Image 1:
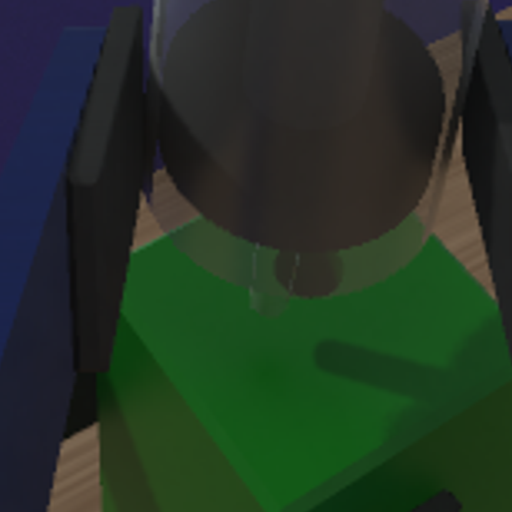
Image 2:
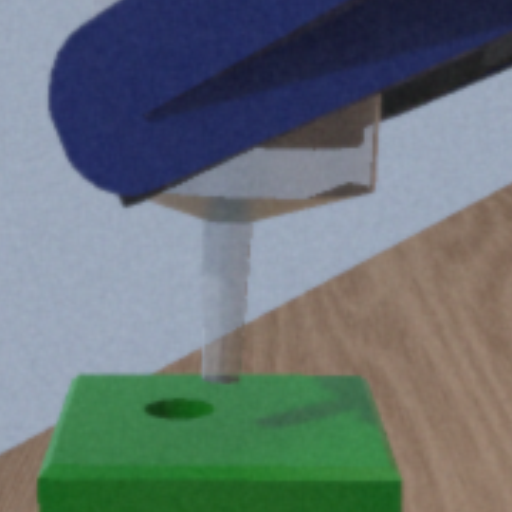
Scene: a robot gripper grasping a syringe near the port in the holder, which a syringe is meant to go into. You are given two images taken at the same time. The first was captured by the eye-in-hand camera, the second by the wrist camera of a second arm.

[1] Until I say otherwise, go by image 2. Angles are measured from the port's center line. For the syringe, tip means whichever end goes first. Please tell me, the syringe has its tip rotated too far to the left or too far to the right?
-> Too far to the left.

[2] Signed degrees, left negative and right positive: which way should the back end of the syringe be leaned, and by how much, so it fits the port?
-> -2°

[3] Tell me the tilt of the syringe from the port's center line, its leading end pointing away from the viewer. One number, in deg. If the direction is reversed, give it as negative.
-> -3

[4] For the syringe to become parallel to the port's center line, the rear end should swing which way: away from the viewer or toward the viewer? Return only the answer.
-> Toward

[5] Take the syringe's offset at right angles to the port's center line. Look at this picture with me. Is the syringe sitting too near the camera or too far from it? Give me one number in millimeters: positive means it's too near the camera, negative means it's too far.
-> +7 mm

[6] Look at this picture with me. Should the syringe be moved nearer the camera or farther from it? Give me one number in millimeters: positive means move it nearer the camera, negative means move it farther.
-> -7 mm

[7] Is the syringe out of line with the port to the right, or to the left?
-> right
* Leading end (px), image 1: (269, 301)
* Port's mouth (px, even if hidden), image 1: (309, 268)
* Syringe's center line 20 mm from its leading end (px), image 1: (296, 131)
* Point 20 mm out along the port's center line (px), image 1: (319, 105)
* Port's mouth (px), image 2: (179, 408)
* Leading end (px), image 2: (221, 379)
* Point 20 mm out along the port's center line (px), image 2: (178, 176)
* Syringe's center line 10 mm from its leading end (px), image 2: (226, 255)
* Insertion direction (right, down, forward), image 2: [0.00, 0.99, 0.16]
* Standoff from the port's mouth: 5 mm
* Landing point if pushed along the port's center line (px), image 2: (221, 433)
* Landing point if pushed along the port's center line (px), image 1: (267, 336)

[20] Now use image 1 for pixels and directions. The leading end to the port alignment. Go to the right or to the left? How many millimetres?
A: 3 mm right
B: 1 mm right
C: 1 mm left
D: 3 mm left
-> A

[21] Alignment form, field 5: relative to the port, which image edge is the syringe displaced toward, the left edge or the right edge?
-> Left edge

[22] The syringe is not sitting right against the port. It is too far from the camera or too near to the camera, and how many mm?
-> Too near to the camera, by 7 mm.

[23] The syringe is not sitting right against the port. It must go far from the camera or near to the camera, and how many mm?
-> Far from the camera, by 7 mm.
